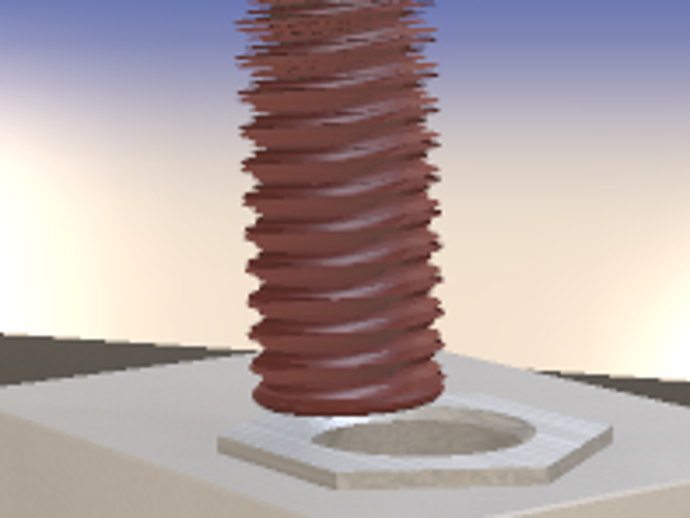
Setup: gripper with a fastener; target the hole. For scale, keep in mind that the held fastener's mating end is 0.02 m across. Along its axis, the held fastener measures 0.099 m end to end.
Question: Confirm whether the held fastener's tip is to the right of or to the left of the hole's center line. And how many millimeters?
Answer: 6.9 mm left
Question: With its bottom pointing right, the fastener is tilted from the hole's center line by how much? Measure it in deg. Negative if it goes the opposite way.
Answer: 2
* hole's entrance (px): [416, 429]
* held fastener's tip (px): [348, 398]
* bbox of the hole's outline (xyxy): [310, 408, 523, 453]
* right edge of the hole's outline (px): [523, 430]
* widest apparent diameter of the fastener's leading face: 181 px
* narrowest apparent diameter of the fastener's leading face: 36 px
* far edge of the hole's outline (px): [415, 408]
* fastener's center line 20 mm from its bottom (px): [341, 192]
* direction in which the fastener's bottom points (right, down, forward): [0.05, 0.92, 0.38]
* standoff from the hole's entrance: 3.2 mm
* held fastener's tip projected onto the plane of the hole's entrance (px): [348, 430]
